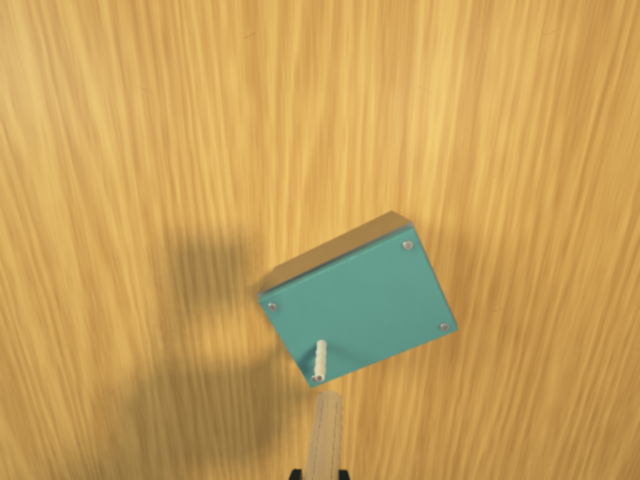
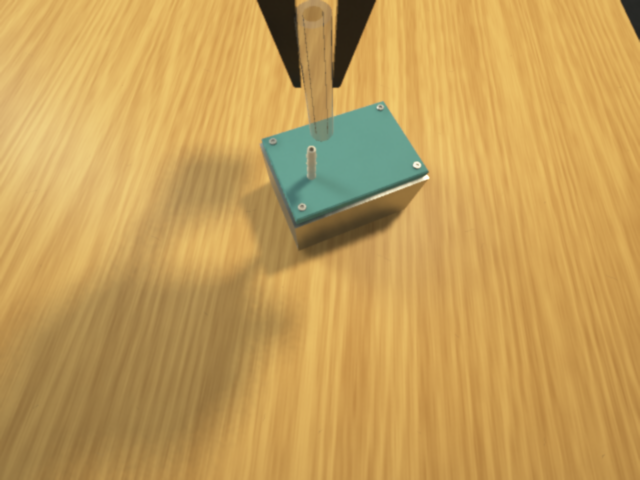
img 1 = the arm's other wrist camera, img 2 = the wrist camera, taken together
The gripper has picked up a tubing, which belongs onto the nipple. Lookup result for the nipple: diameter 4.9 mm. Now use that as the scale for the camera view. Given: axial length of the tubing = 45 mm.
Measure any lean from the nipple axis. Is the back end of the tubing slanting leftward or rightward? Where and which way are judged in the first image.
It slants leftward.
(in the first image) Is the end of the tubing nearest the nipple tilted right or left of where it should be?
right
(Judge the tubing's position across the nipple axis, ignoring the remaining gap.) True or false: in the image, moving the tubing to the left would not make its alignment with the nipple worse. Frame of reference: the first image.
True
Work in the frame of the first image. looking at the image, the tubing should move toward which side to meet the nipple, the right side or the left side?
the left side
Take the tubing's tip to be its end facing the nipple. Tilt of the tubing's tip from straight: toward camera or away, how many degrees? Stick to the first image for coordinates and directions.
Toward, 5°
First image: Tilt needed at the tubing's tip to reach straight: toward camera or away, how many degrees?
Away, 5°
